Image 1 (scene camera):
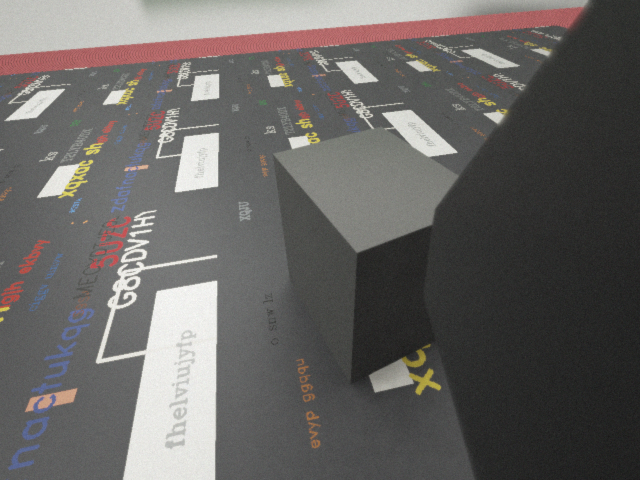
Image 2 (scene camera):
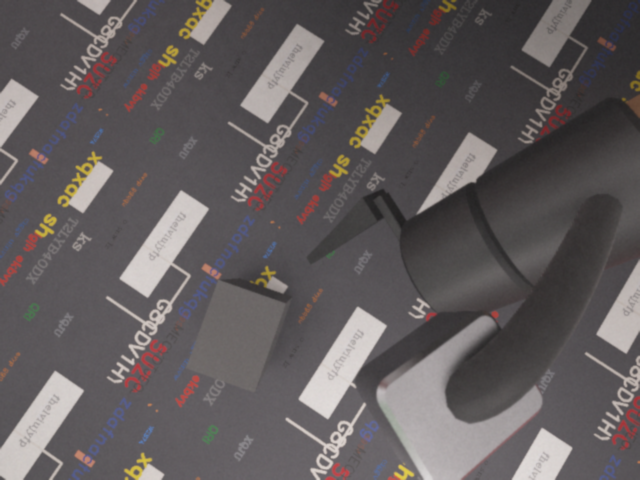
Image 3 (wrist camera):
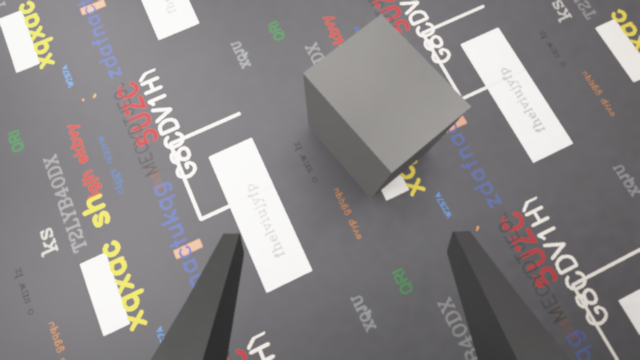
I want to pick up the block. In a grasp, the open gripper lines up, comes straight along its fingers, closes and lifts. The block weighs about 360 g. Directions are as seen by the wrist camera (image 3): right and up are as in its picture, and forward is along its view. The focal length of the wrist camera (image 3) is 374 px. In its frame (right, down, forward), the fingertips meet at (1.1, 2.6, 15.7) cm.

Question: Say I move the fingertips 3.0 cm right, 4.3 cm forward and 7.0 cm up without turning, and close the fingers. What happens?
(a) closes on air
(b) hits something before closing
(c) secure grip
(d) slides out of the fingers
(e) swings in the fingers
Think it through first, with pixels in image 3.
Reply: Open fingertips: (315, 98) and (478, 96)
Their height above the table: 9.8 cm
Way in: clear.
Between the pads: nothing. They close 0.8 cm to the side of it.
Answer: a

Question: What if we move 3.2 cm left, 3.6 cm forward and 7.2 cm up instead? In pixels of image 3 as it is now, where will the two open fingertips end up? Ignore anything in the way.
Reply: (194, 91) and (363, 89)

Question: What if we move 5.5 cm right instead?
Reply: (372, 242) and (580, 241)

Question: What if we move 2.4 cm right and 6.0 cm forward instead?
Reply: (304, 225) and (455, 224)

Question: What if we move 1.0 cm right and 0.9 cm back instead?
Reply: (262, 246) and (482, 244)
